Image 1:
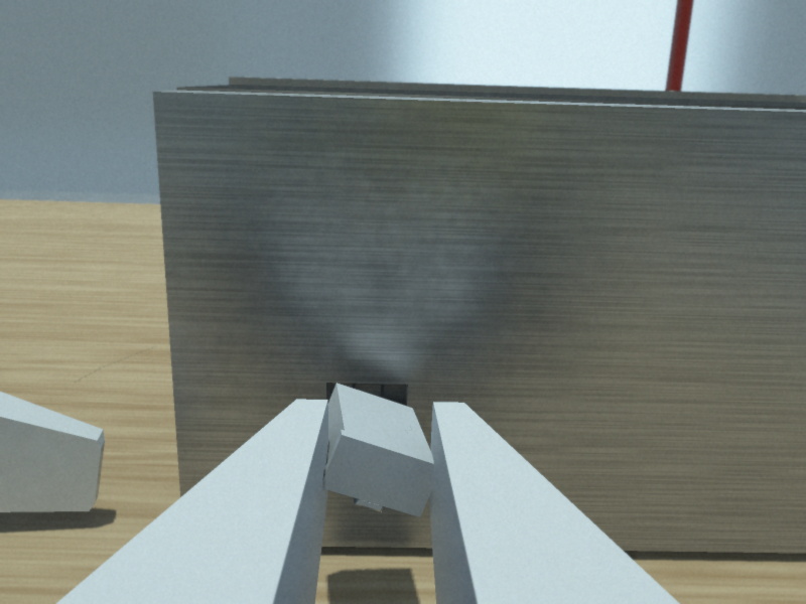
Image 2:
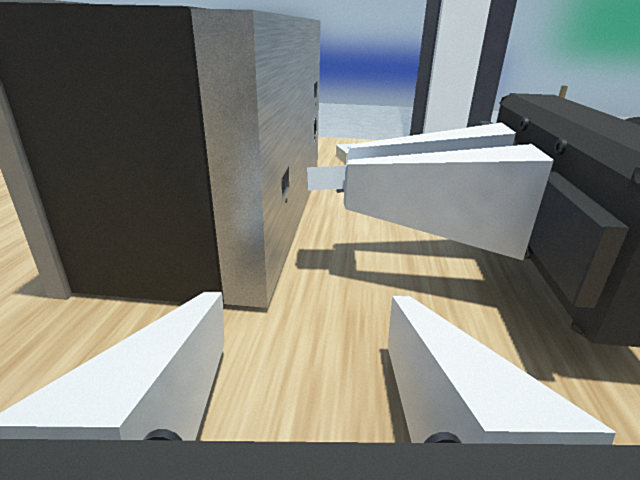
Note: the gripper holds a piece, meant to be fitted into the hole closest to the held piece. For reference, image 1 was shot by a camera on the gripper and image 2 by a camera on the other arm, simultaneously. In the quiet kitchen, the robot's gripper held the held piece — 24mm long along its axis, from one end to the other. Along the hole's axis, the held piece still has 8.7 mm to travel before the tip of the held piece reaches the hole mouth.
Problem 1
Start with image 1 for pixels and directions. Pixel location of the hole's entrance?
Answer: [366, 405]
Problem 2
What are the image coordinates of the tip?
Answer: [366, 415]
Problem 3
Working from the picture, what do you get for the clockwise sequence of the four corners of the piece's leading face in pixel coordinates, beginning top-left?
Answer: [336, 382], [412, 407], [395, 447], [319, 424]
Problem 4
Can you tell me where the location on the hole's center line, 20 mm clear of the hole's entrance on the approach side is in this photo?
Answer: [363, 456]
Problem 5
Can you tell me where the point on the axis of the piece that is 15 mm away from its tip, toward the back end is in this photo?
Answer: [375, 450]
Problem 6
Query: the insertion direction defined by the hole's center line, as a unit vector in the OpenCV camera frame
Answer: [-0.02, -0.30, 0.95]
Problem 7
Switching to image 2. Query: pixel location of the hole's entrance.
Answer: [285, 183]
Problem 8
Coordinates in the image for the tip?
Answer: [307, 179]
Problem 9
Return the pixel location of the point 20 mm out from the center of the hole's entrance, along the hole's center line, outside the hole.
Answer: [336, 186]
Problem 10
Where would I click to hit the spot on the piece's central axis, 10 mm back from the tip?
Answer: [333, 178]
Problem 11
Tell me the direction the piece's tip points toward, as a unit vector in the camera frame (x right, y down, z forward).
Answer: [-1.00, 0.05, 0.01]
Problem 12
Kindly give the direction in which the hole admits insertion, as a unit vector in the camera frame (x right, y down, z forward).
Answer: [-0.99, -0.07, 0.09]
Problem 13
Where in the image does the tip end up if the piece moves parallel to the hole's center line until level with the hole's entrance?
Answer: [285, 178]
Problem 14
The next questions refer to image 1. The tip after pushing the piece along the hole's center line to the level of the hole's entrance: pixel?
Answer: [367, 395]
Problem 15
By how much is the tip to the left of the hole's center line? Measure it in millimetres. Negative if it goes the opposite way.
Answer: 0.0
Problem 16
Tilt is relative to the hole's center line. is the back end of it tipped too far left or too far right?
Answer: right
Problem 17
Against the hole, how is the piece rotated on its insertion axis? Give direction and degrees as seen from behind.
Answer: Clockwise 21°
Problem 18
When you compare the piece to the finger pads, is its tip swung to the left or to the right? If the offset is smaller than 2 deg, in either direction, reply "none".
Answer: left
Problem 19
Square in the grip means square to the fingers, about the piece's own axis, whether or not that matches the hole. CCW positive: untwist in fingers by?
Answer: +20°
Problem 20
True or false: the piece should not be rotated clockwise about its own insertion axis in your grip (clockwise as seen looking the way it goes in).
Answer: True
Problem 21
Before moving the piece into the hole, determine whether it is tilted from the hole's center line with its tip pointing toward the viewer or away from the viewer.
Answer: away
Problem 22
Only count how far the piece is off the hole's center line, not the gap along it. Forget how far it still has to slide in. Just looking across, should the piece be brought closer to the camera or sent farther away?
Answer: farther away
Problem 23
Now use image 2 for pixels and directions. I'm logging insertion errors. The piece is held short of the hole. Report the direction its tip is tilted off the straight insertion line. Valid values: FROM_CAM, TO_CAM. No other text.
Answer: TO_CAM
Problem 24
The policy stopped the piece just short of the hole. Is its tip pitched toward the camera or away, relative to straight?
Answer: Its tip is pitched toward the camera.
